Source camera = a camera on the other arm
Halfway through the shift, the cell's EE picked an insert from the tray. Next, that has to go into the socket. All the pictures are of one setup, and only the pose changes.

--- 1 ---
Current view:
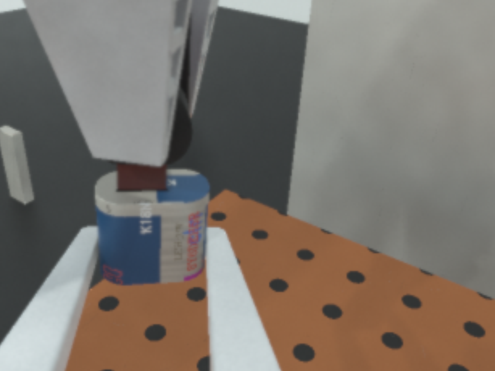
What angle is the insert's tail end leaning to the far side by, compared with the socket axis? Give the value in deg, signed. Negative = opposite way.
+0.4

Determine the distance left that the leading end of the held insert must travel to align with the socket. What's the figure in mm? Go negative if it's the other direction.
0.0

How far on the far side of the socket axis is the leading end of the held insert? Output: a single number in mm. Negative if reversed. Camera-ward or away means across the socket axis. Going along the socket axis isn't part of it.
0.0
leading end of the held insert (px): (141, 183)
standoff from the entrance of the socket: 0.3 mm

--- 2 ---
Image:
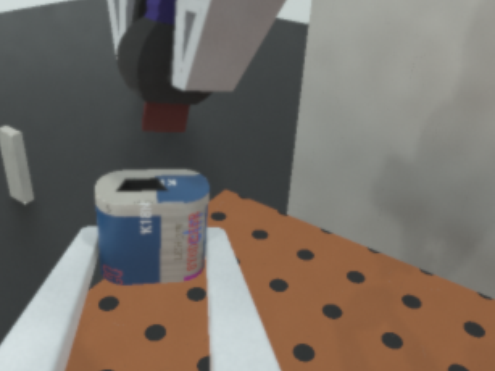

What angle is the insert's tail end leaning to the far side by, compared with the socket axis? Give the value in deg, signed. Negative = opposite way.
+7.8

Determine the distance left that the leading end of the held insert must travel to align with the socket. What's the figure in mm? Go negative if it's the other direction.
+4.6

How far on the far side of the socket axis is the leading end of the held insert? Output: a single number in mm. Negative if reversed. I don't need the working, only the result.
+7.2
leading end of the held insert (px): (159, 128)
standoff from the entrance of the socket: 12.8 mm

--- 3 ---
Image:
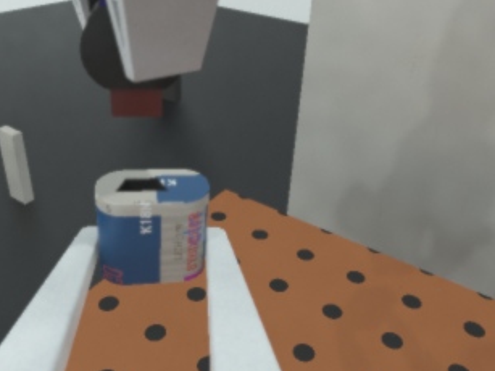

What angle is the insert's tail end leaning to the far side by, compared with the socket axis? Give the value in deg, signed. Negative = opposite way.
-2.1

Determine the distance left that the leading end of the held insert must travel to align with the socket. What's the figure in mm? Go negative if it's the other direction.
-0.8

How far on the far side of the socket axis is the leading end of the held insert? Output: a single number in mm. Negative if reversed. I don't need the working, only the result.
+6.0
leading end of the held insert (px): (137, 112)
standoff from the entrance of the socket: 17.9 mm

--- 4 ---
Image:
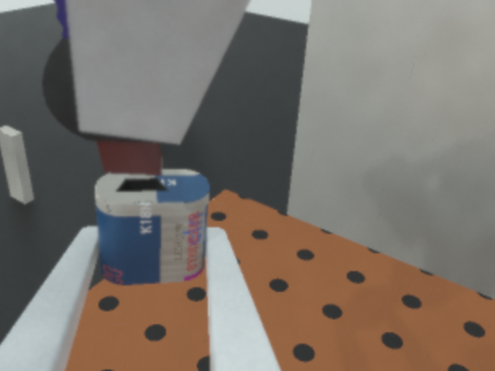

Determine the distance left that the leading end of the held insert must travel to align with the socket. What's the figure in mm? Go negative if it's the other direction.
-0.6

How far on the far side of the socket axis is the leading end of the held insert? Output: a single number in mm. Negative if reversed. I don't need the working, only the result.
-24.9
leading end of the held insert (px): (139, 167)
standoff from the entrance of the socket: 19.1 mm

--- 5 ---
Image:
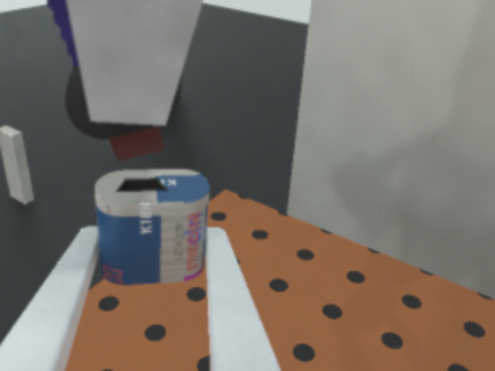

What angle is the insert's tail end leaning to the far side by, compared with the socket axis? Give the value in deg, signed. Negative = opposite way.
-7.1

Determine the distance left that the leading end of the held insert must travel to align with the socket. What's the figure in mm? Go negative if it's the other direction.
0.0

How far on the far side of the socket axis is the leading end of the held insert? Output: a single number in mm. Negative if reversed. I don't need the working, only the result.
+2.2
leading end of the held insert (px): (141, 149)
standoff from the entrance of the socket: 9.1 mm

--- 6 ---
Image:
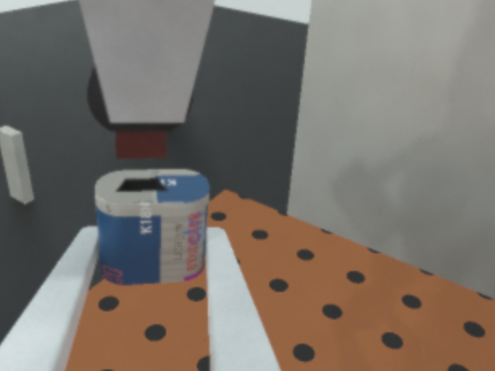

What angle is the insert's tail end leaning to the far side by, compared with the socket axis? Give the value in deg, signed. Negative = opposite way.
0.0

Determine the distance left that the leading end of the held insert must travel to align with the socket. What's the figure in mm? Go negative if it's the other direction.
0.0

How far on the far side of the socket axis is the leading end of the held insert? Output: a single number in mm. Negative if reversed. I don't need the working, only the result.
0.0
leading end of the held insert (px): (141, 153)
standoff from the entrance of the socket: 9.3 mm

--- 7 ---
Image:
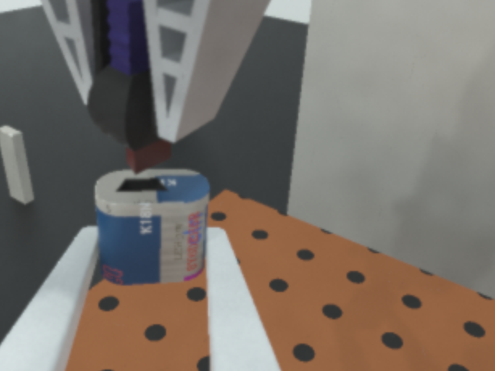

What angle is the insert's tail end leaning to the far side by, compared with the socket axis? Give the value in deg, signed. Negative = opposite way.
-4.5

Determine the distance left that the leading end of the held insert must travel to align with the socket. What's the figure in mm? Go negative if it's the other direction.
+1.1

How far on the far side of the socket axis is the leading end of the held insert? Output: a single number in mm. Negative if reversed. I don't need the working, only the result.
+2.1
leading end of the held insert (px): (145, 162)
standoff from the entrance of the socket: 5.5 mm

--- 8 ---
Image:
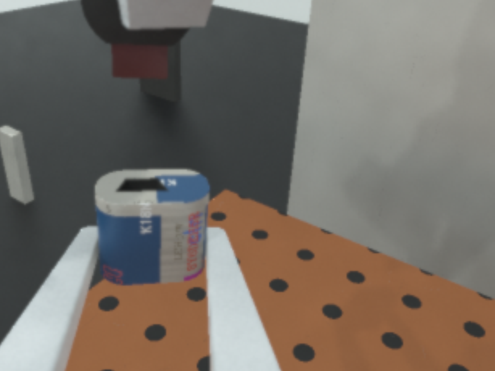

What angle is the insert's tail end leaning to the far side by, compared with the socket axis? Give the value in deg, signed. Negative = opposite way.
-0.1

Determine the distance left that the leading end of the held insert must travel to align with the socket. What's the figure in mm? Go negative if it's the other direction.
-0.1

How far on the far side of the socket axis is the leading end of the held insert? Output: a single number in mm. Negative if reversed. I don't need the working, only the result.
+0.1
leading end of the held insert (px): (140, 74)
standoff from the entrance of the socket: 30.0 mm
